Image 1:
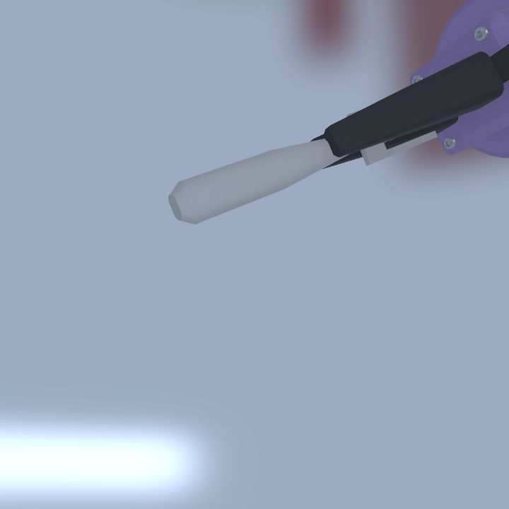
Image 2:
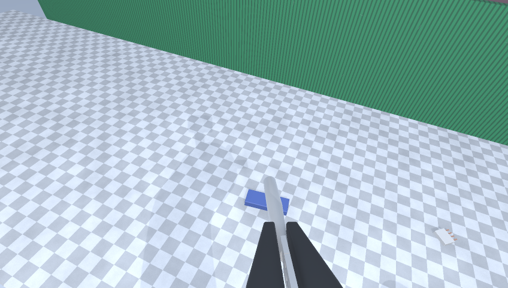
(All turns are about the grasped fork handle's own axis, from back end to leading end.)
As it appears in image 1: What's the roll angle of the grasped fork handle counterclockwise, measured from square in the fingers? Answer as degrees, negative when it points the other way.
-6
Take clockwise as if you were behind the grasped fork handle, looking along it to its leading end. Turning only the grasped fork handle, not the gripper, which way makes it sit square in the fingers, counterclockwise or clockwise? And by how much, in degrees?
clockwise, 6°
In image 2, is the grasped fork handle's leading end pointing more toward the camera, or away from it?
away
